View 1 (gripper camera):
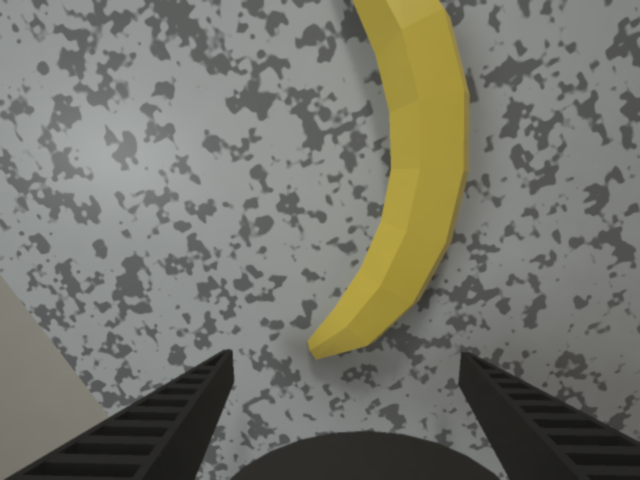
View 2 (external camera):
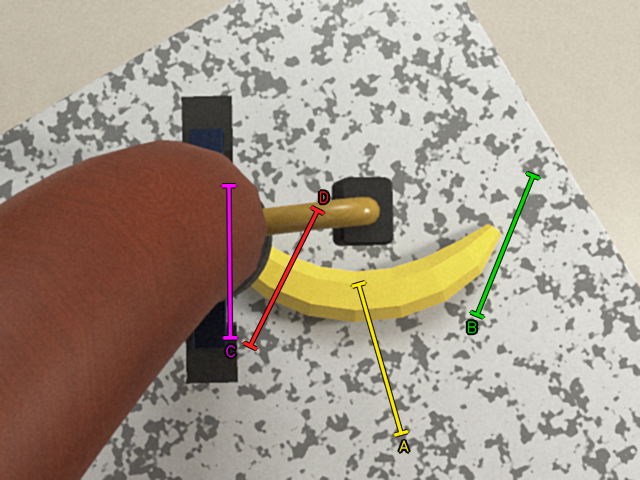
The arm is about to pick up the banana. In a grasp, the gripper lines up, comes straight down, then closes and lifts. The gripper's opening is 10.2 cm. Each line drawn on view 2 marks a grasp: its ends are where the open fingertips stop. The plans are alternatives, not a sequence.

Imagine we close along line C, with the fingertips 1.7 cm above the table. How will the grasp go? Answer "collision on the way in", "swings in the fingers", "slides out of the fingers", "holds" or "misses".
slides out of the fingers

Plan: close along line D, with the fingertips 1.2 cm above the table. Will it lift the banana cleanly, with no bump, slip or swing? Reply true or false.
true
